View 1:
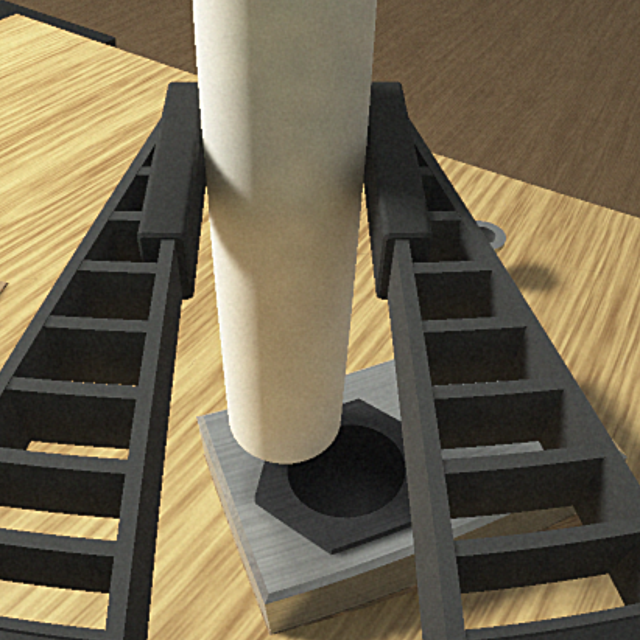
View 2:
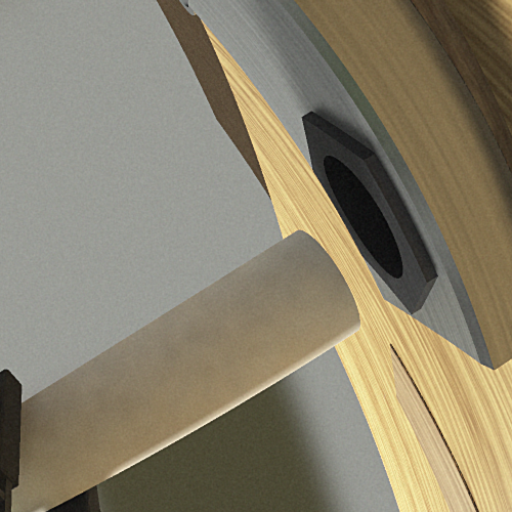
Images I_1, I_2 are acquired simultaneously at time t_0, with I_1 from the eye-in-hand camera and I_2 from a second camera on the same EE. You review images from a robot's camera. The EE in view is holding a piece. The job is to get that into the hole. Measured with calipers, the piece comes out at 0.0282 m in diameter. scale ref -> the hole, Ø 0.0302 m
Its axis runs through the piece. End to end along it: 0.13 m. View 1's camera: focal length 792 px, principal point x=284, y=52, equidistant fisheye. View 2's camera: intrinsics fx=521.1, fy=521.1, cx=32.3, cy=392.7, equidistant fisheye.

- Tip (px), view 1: x=284, y=415
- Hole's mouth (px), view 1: x=346, y=469
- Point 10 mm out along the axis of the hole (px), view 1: x=346, y=447
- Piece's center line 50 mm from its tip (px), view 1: x=284, y=292
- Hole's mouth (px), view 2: x=363, y=216
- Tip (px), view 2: x=327, y=280
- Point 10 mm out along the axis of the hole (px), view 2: x=326, y=239
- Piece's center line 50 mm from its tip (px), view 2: x=157, y=385
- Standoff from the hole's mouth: 12.7 mm
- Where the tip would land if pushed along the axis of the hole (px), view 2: x=368, y=255
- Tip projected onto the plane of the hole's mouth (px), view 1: x=287, y=444
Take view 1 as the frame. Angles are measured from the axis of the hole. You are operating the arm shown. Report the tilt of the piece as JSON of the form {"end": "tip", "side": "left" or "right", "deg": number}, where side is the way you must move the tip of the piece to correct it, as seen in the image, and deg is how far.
{"end": "tip", "side": "right", "deg": 3}
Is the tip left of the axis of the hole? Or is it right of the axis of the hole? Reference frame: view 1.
Left
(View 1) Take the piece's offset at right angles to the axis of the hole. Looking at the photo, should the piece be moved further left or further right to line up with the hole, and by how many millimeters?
Further right, 14.7 mm
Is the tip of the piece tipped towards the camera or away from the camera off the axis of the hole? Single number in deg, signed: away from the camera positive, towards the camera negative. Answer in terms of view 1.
7
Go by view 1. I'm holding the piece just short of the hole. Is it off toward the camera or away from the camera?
It's off away from the camera.
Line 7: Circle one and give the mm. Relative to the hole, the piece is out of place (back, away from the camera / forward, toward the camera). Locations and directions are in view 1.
Back, away from the camera, 9.4 mm
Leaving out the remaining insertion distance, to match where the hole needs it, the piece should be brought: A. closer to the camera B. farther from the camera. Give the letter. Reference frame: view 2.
A
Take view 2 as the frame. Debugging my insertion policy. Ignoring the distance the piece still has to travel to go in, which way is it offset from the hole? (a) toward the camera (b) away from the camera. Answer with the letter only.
b
